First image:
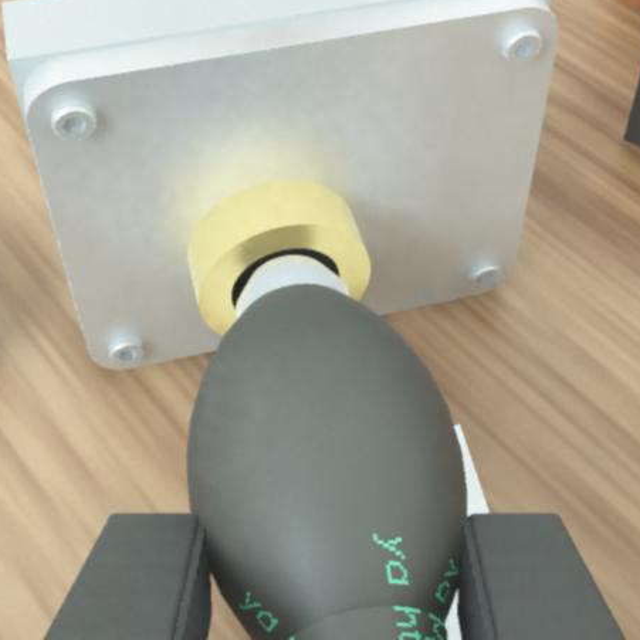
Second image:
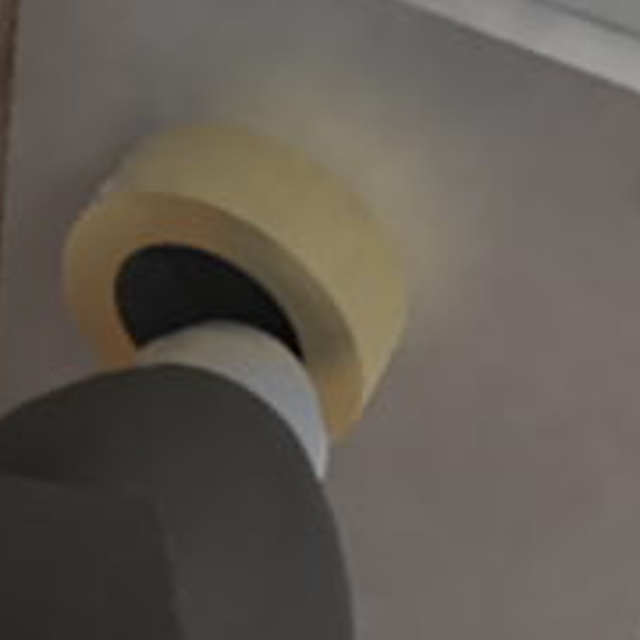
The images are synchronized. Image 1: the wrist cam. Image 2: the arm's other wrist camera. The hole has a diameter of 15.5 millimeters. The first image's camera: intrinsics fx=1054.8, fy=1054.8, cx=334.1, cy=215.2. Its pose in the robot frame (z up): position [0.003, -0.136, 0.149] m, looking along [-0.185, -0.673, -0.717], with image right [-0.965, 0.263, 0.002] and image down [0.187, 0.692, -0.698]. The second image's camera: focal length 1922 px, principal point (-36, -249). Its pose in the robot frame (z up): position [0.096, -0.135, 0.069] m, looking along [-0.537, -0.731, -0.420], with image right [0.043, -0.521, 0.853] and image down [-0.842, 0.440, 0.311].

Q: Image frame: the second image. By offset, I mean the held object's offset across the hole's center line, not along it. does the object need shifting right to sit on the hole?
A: no
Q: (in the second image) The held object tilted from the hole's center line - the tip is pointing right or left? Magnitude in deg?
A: Left, 3°
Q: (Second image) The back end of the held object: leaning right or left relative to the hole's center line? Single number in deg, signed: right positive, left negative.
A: 3
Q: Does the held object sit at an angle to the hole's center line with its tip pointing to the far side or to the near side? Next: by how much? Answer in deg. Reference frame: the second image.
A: Far side, 6°
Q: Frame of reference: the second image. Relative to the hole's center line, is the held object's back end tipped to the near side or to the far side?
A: Near side
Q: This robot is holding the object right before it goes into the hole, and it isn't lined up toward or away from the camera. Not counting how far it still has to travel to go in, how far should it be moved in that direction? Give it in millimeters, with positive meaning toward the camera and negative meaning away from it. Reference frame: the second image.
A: -1.4 mm
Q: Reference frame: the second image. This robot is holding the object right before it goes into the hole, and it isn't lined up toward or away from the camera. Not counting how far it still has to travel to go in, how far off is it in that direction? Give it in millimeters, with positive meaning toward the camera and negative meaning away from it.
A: +1.4 mm
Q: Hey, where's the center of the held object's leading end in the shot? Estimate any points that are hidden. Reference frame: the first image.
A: (289, 285)
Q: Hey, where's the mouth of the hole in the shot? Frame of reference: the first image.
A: (285, 287)
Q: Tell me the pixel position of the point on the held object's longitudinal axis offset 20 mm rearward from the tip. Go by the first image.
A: (312, 403)
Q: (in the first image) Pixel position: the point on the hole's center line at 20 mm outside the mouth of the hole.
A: (322, 404)
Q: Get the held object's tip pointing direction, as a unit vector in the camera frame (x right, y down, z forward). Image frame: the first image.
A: [-0.17, -0.65, 0.74]
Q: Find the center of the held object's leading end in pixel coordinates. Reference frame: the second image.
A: (242, 385)
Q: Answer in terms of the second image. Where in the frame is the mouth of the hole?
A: (206, 328)
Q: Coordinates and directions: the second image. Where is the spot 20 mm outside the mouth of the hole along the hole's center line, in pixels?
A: (77, 527)
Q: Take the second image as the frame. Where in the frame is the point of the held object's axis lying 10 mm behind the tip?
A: (193, 482)
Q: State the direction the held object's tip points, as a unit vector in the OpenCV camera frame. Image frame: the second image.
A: [0.45, -0.38, 0.81]
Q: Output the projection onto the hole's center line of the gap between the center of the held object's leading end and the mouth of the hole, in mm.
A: 3.6 mm
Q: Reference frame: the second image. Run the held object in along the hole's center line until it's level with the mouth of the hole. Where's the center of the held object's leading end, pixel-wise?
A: (262, 352)
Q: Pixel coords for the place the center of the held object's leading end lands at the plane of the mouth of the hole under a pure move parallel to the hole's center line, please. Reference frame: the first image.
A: (282, 266)
